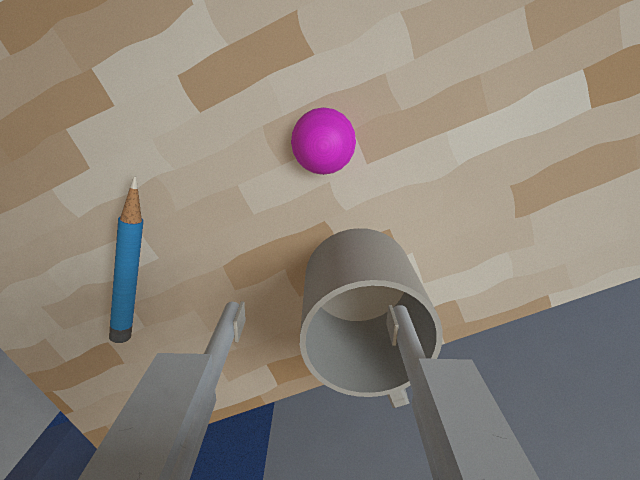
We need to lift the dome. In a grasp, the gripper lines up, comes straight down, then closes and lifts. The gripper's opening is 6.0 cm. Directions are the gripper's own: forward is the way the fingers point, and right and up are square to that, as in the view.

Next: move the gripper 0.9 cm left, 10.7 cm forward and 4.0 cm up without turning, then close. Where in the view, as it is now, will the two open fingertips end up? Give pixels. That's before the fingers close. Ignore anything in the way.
[260, 166] and [351, 168]

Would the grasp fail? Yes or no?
Yes

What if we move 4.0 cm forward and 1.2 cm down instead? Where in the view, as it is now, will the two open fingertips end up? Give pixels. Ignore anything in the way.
[260, 287] and [372, 289]

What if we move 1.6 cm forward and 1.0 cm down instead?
[252, 310] and [379, 313]
